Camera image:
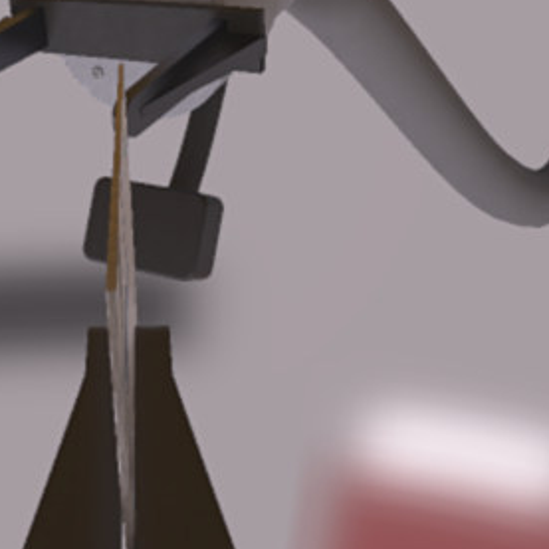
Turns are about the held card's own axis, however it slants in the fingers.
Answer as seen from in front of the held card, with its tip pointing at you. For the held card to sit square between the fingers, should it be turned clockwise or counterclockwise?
counterclockwise
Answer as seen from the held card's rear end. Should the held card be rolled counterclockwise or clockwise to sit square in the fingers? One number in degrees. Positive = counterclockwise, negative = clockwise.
-3
